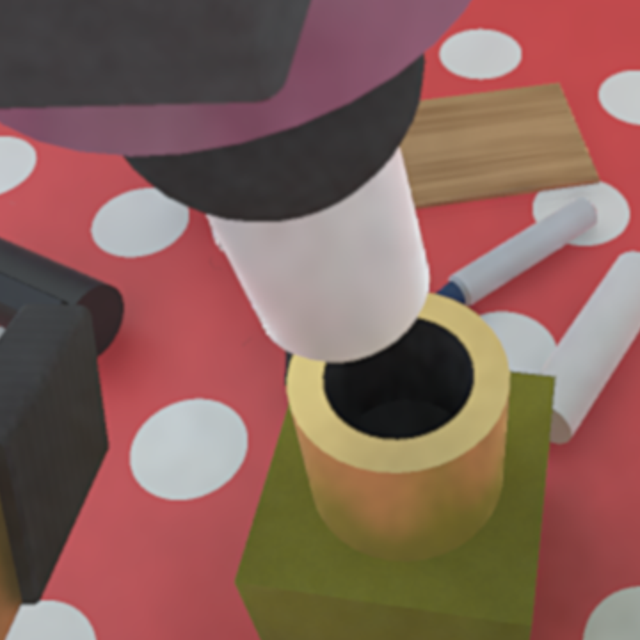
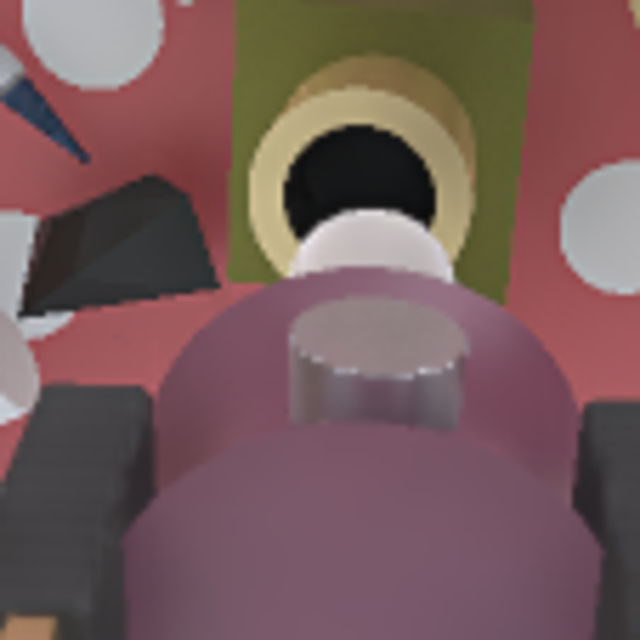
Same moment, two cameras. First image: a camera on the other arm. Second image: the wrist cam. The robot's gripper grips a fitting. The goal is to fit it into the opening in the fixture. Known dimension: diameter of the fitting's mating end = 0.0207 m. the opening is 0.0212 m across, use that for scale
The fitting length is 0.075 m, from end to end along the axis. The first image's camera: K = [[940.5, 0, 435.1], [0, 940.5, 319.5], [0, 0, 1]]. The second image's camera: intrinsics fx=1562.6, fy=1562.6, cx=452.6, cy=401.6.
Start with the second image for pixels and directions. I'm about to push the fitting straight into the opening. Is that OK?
Not yet. Tilt the fitting's back end 6 deg left and 5 deg to the near side, pivoting on its tip. Move the fitting 0.0048 m left and 0.0037 m to the near side. Then push it straight in.
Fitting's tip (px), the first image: [344, 292]
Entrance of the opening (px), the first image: [398, 374]
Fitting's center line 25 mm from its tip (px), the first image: [288, 140]
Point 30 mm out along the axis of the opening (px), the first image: [385, 221]
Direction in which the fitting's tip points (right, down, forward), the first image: [0.14, 0.57, 0.81]
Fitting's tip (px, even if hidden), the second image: [372, 283]
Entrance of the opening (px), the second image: [359, 200]
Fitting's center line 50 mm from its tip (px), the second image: [365, 493]
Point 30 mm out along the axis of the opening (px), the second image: [336, 264]
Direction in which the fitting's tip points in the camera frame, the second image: [-0.03, -0.48, 0.88]
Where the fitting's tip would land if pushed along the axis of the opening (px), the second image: [385, 236]
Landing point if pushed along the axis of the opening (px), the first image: [359, 393]
